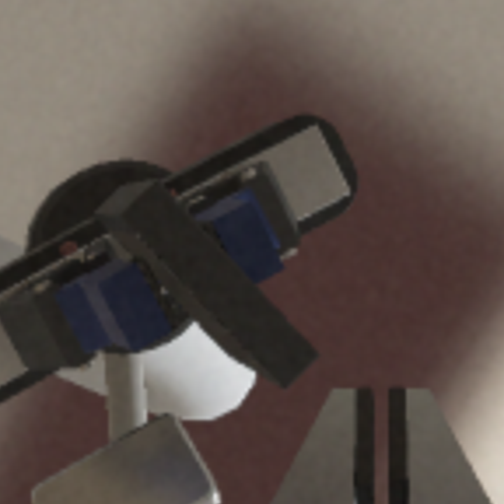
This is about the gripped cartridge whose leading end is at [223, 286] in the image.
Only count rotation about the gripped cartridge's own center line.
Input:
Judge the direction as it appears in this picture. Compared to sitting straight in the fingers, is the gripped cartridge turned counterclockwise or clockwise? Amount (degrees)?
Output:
counterclockwise, 15 deg
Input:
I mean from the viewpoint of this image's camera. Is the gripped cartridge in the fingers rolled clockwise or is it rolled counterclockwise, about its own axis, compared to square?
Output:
counterclockwise
